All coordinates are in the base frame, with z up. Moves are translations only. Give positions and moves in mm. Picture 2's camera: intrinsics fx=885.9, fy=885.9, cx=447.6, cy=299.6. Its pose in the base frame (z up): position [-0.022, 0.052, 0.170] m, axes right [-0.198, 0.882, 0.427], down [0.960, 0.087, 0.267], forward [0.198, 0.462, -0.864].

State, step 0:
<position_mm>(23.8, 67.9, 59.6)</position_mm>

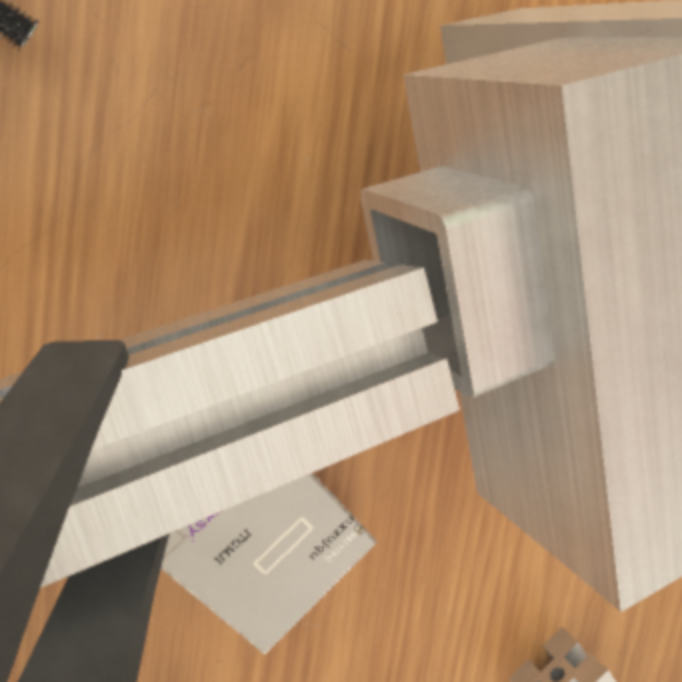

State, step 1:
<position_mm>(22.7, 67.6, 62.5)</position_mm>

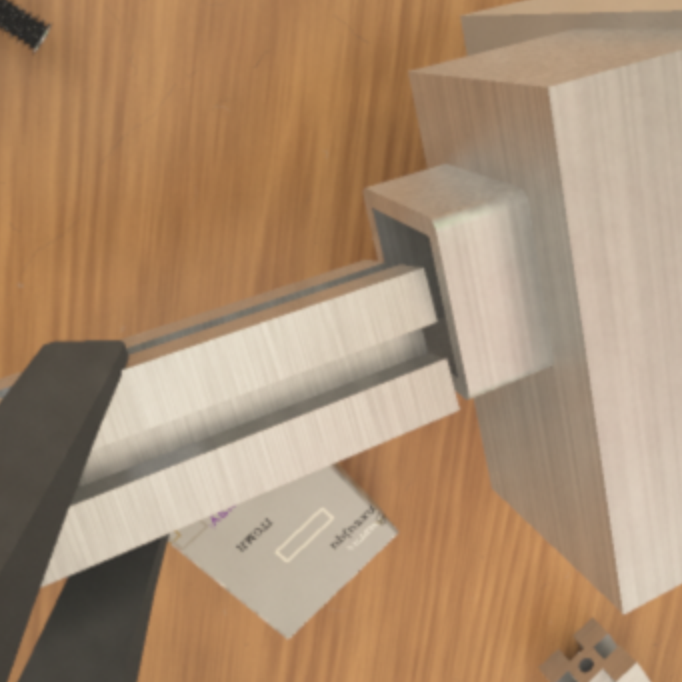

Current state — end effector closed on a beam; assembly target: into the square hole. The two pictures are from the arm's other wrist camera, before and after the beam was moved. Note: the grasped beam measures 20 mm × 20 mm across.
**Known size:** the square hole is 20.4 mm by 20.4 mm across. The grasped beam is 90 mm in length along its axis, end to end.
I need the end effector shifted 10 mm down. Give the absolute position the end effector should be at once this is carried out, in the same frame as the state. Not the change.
(22.7, 67.6, 52.5)
